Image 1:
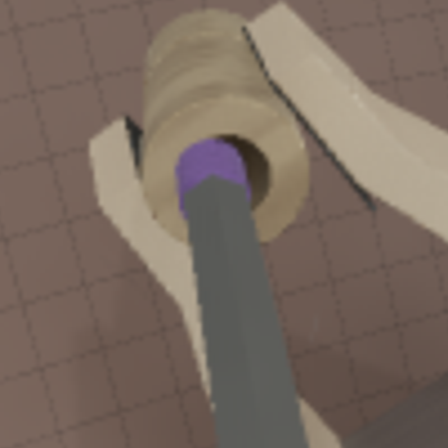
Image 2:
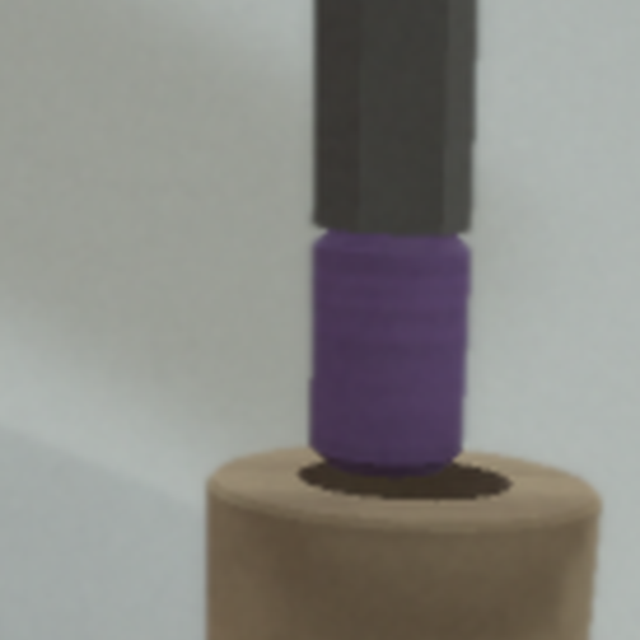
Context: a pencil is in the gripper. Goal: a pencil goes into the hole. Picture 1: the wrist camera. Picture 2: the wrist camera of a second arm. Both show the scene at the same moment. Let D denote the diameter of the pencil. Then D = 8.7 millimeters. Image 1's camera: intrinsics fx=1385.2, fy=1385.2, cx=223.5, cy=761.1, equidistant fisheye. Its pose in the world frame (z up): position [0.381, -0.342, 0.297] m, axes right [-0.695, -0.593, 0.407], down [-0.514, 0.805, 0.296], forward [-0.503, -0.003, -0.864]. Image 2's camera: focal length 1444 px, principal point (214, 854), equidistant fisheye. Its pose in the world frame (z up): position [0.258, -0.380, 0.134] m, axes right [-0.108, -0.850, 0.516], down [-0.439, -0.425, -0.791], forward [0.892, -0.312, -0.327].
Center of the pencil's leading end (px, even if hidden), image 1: (208, 168)
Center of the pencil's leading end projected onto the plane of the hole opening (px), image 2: (384, 468)
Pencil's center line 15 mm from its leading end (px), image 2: (393, 198)
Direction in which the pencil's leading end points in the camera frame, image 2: [0.00, 0.87, 0.50]
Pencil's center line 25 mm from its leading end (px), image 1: (223, 244)
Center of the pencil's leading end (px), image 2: (385, 462)
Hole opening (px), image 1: (225, 177)
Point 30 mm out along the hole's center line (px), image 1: (237, 261)
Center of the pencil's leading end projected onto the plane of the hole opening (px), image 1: (208, 167)
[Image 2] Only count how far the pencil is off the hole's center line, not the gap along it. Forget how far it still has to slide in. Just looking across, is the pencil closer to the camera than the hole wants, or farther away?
farther away
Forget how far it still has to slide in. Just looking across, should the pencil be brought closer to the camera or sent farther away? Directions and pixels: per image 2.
closer
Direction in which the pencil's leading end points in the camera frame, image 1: [-0.08, -0.71, 0.70]
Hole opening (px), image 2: (404, 477)
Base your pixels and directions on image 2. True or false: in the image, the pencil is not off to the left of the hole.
False
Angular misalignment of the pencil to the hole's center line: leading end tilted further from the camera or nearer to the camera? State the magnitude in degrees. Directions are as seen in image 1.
3° nearer
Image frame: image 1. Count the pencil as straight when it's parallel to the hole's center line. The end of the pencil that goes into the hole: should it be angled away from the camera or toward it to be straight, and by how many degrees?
Away from the camera, 3°
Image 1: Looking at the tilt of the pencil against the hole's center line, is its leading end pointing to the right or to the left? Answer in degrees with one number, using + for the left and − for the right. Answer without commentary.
2
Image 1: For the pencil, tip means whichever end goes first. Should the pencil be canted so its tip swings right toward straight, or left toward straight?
Right
